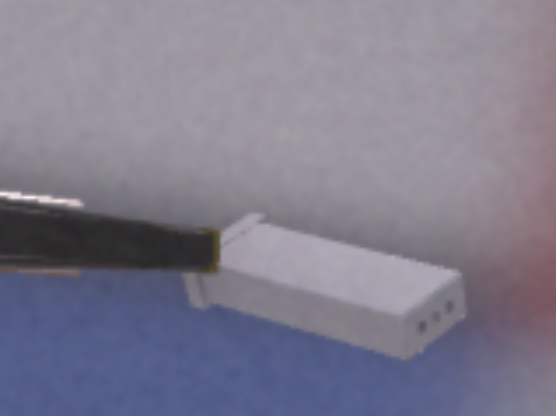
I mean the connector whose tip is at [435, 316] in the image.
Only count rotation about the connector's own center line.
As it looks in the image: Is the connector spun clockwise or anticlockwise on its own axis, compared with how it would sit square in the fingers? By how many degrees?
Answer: anticlockwise, 29°
